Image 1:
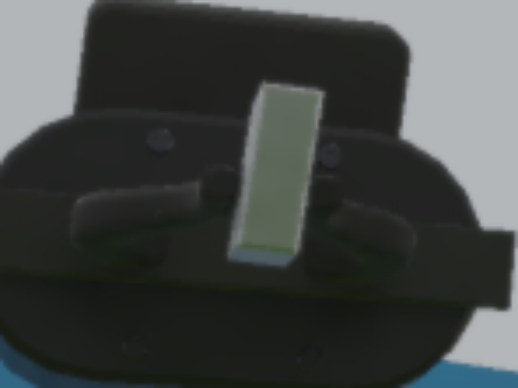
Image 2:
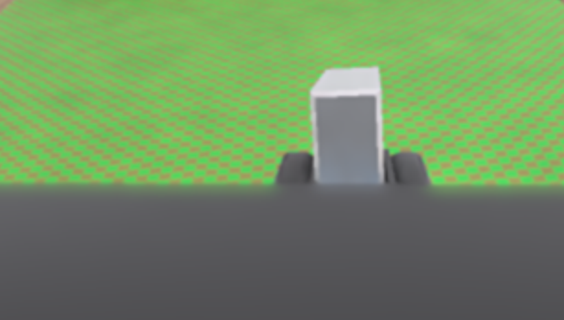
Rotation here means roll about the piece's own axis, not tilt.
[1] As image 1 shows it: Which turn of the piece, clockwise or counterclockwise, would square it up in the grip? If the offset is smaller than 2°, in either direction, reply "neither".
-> Counterclockwise
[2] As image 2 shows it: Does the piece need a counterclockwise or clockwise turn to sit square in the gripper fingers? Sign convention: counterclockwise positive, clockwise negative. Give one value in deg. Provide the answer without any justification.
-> -3
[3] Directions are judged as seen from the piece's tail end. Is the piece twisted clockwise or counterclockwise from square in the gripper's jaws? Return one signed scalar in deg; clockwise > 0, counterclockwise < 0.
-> -3
